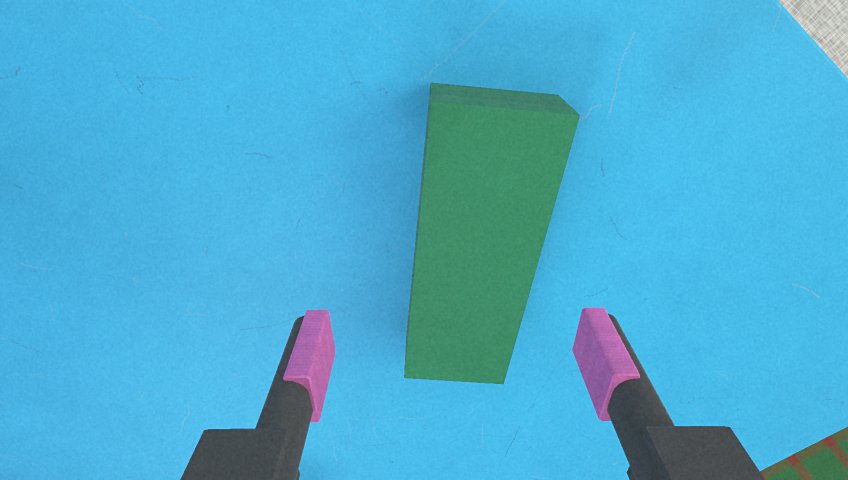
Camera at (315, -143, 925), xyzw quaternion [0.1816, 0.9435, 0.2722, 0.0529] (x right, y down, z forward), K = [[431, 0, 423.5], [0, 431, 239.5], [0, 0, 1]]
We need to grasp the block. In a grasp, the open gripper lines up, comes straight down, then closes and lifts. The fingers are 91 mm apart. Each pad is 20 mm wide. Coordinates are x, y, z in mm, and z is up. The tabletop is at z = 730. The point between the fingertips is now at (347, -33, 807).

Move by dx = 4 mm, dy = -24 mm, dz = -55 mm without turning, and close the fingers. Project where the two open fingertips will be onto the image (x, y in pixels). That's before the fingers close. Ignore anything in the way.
(321, 212) and (520, 210)

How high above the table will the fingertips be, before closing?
21 mm

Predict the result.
A finger hits the block on the way in.

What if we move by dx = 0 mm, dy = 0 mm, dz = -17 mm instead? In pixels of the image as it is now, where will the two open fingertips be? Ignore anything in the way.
(339, 301) and (563, 300)

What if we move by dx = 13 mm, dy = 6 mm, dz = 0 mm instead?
(309, 350) and (545, 349)

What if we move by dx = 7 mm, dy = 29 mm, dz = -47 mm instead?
(364, 307) and (545, 306)

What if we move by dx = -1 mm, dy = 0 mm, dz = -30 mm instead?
(346, 281) and (557, 280)

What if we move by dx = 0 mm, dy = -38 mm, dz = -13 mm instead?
(289, 233) and (544, 231)

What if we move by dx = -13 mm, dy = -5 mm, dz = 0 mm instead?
(359, 313) and (611, 311)

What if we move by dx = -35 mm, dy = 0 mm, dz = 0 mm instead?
(419, 305) and (674, 303)
